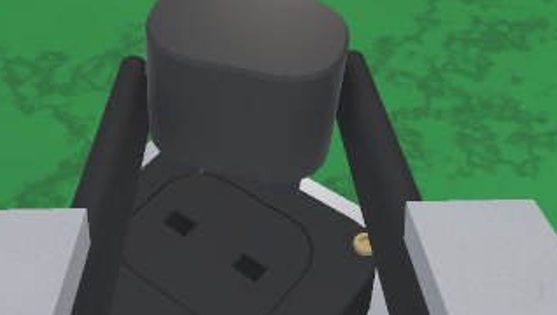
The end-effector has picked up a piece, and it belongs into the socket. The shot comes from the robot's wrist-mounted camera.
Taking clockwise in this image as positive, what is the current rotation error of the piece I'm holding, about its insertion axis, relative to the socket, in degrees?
-24.5°

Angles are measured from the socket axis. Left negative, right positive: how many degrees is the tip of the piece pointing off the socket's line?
-4.0°

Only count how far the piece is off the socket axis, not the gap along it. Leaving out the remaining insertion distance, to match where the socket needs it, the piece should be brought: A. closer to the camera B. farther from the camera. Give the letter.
B

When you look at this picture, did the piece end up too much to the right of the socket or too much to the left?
right

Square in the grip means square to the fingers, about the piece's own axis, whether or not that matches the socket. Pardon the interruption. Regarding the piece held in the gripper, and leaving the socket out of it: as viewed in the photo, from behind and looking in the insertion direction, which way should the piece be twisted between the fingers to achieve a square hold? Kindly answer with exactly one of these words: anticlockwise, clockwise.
anticlockwise

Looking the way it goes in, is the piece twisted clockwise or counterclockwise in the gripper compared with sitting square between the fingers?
It's twisted clockwise in the gripper.

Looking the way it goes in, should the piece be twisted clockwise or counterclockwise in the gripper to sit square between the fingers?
It should be twisted counterclockwise in the gripper.
